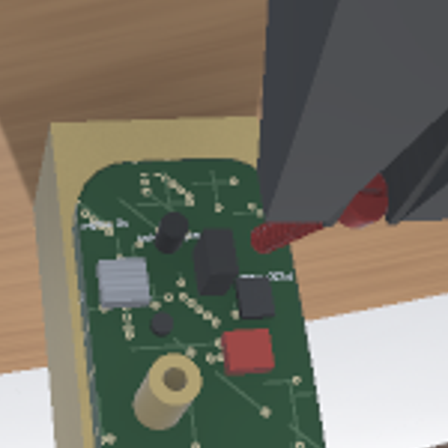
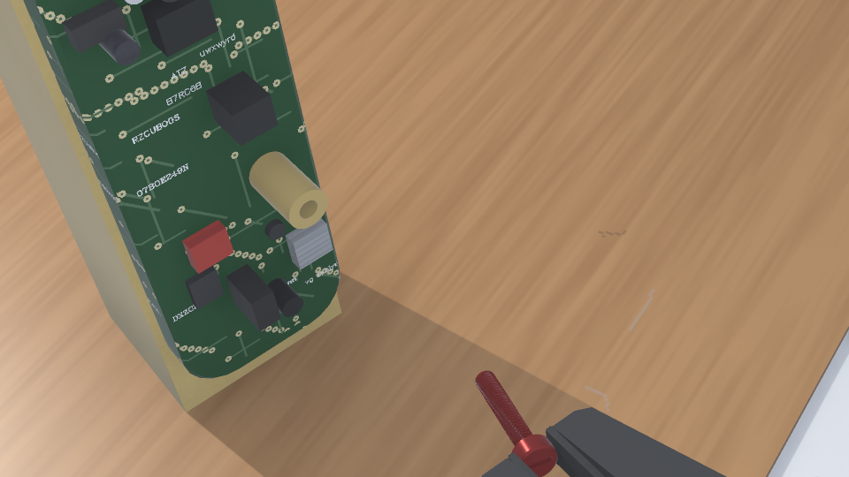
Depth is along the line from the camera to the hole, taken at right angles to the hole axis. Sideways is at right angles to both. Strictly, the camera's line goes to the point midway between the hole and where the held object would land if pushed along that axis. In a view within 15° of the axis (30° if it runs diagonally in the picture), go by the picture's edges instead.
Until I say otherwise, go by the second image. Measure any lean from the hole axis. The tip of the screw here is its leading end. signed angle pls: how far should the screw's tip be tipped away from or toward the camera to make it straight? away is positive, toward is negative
-17°
